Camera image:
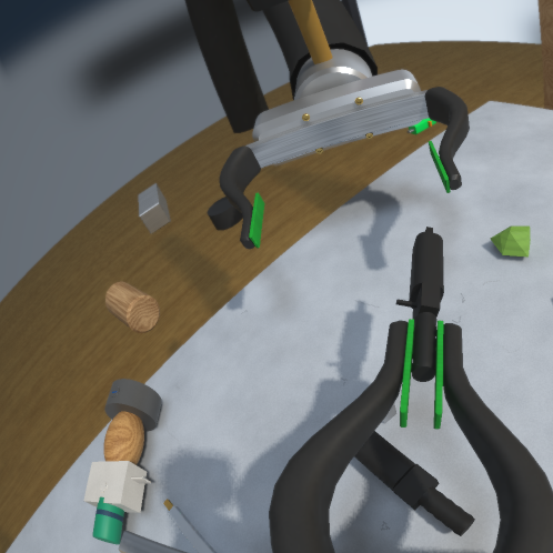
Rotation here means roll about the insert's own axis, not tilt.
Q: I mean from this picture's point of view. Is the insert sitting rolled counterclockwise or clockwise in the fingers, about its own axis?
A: Clockwise
